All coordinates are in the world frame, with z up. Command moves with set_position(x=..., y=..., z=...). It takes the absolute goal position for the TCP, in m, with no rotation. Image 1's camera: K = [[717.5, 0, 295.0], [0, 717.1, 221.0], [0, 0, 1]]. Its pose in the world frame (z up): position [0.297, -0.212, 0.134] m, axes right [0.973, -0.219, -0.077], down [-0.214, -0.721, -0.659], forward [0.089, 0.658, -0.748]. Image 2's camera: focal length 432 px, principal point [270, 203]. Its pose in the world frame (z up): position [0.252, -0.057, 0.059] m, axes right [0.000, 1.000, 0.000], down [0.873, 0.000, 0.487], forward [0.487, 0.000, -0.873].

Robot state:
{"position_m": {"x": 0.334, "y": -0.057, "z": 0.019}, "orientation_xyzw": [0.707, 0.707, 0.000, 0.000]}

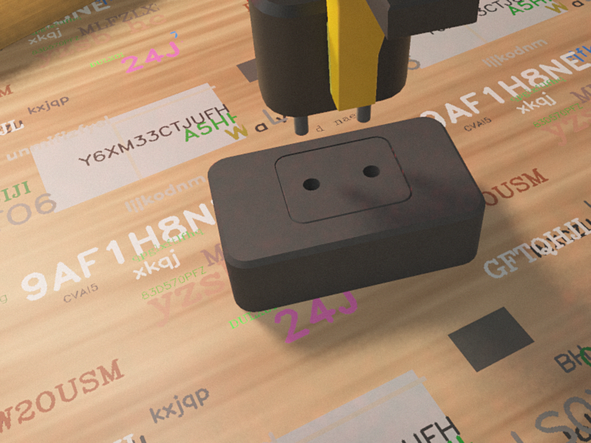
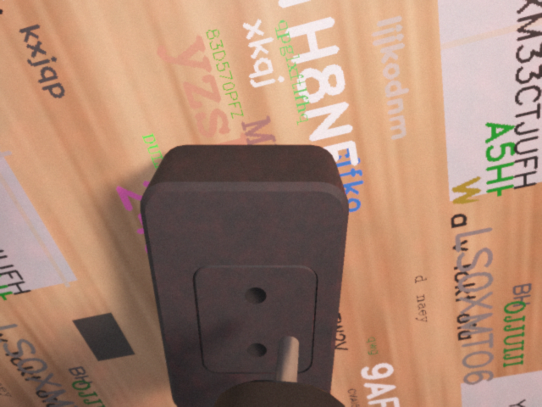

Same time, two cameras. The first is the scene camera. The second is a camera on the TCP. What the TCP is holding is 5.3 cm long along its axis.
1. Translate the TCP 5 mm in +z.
set_position(x=0.334, y=-0.057, z=0.024)
